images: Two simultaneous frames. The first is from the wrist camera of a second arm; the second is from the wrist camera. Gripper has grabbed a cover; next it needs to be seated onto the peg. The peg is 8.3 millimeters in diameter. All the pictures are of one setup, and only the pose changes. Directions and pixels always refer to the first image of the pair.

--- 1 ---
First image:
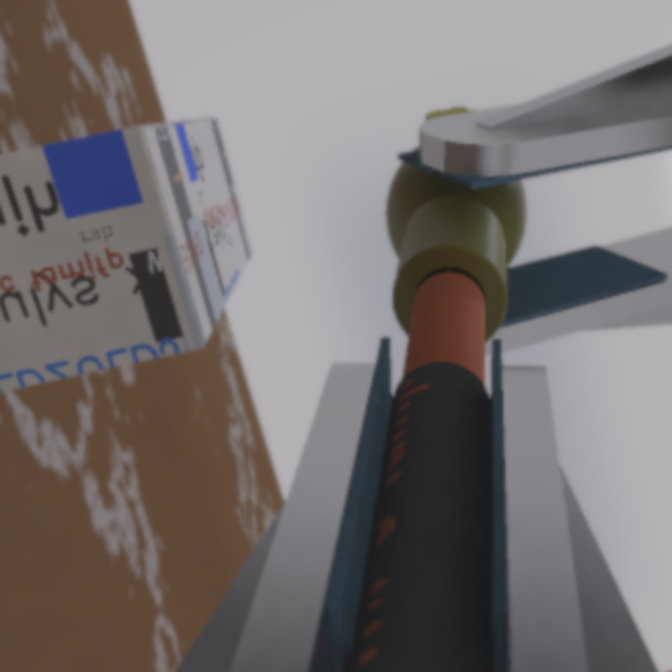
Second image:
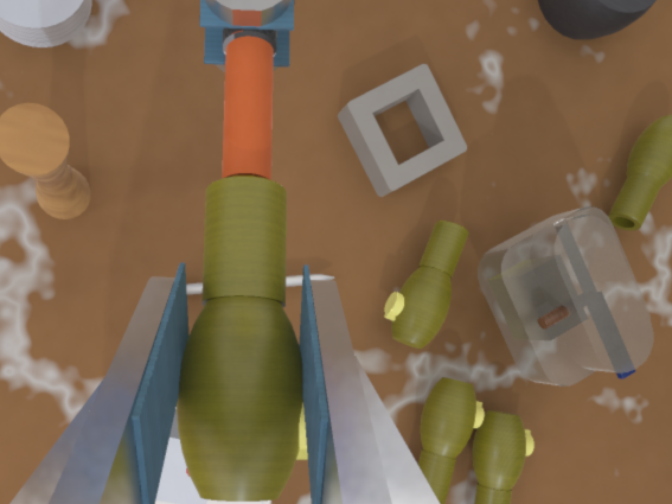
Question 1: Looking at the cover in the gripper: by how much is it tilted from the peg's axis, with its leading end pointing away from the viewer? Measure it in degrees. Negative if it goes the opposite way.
0

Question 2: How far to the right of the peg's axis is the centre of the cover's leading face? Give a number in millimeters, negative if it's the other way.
0.0

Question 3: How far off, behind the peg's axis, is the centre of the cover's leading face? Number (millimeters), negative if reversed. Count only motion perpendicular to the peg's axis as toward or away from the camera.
0.0
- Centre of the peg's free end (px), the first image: (449, 306)
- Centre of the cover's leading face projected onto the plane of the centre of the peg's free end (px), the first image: (449, 306)

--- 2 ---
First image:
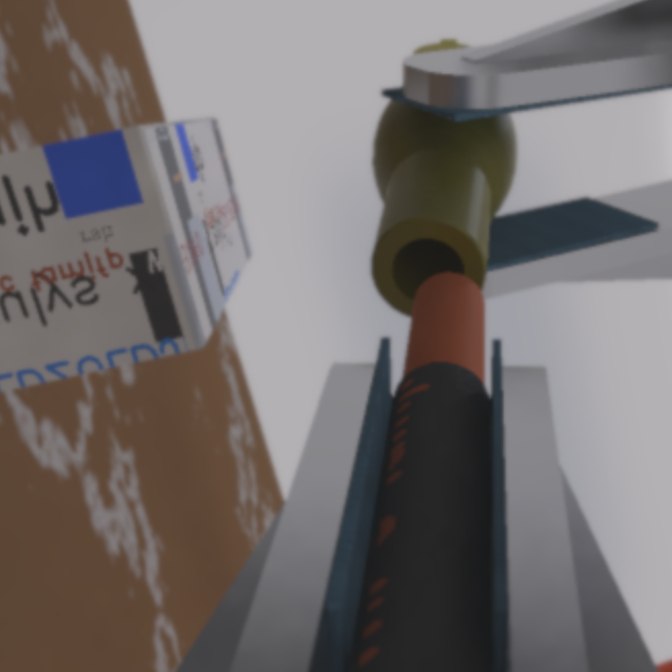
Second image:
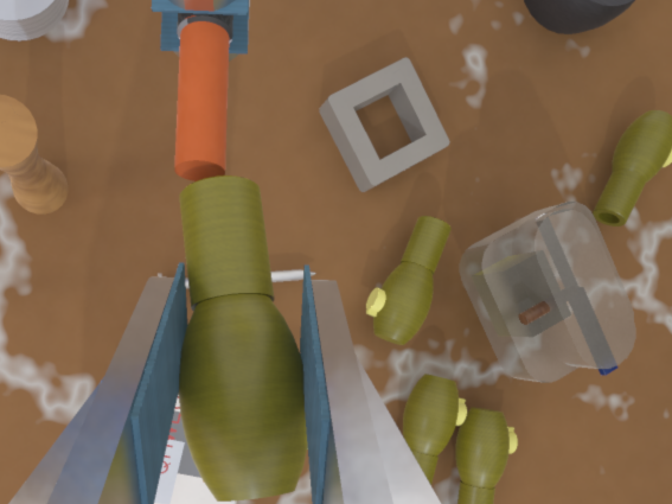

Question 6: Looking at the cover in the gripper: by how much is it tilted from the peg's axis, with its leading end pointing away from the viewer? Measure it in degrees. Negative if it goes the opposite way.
+8

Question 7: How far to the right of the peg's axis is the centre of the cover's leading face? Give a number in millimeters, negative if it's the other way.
-2.8

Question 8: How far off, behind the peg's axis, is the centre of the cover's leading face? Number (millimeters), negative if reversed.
-2.9
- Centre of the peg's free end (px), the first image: (449, 306)
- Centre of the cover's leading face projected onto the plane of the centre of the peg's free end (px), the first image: (427, 280)

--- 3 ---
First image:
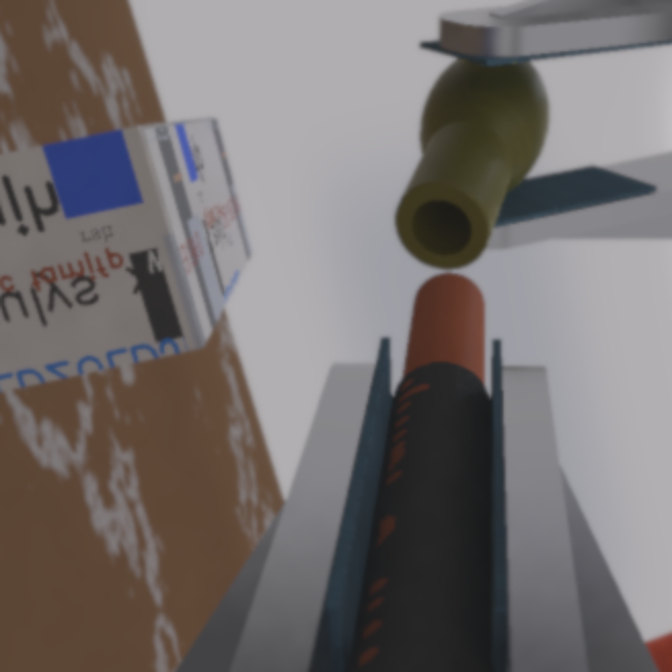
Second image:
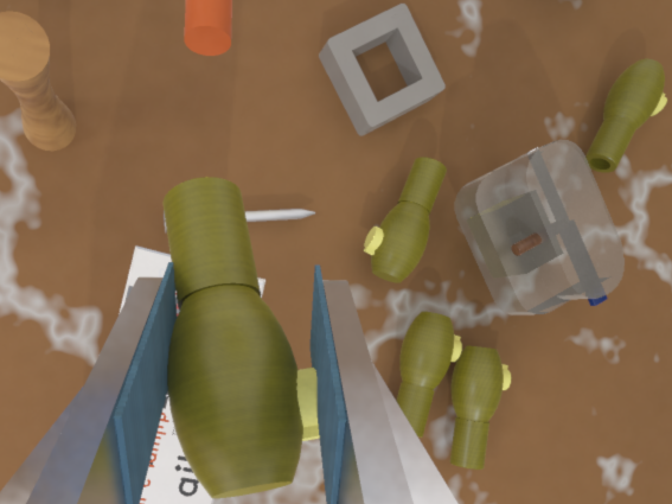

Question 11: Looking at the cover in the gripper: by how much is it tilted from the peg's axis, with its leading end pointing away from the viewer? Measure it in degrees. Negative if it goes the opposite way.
+12

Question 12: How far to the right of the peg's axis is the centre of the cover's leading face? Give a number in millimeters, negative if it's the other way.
-1.9

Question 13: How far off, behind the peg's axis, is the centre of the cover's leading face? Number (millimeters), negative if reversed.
+0.3
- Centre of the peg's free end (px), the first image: (449, 306)
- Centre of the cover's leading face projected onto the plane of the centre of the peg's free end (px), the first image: (432, 307)

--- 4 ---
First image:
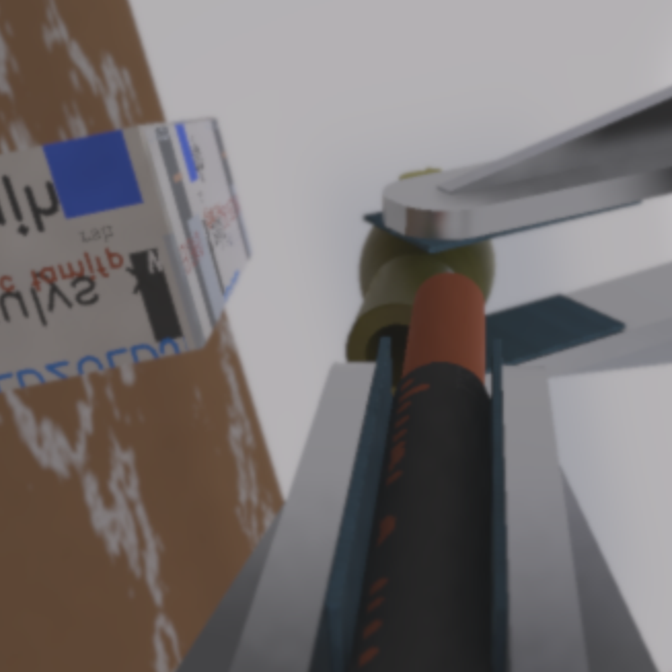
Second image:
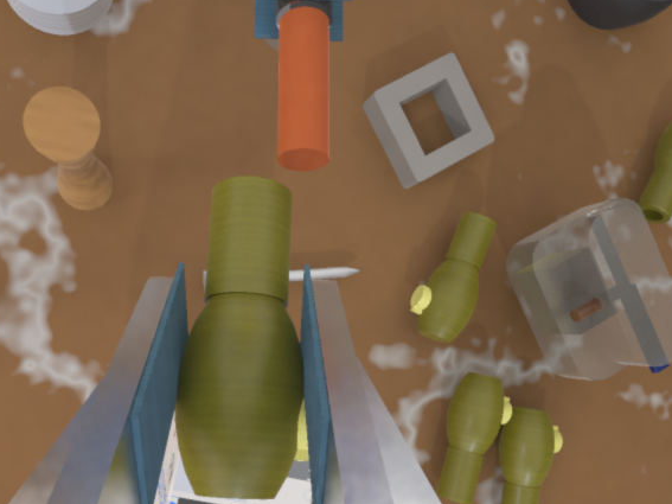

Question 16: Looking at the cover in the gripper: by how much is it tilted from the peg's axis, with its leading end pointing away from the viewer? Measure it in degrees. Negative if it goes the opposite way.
-2

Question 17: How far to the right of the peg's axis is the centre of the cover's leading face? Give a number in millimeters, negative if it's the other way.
-5.1

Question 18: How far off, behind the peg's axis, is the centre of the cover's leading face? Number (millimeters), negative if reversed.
+8.7
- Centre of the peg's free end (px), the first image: (449, 306)
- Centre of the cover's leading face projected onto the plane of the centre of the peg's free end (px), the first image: (397, 368)

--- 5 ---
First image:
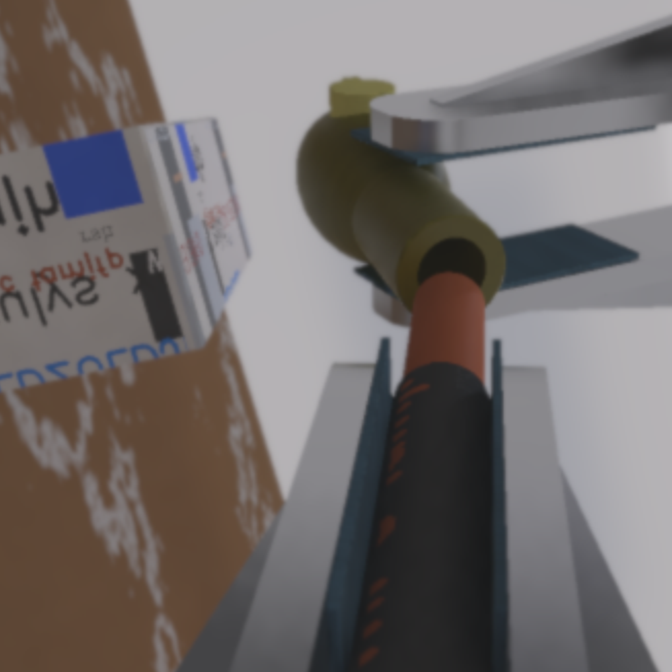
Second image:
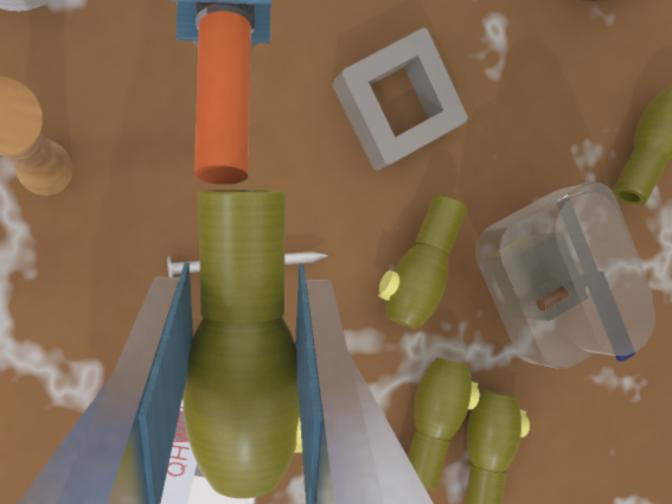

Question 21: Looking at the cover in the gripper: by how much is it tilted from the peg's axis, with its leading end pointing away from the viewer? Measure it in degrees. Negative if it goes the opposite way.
0

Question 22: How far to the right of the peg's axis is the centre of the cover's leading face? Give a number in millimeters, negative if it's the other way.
0.0

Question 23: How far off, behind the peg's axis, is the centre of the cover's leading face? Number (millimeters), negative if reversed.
-3.2
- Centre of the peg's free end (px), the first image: (449, 306)
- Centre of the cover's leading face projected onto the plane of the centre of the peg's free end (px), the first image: (451, 280)
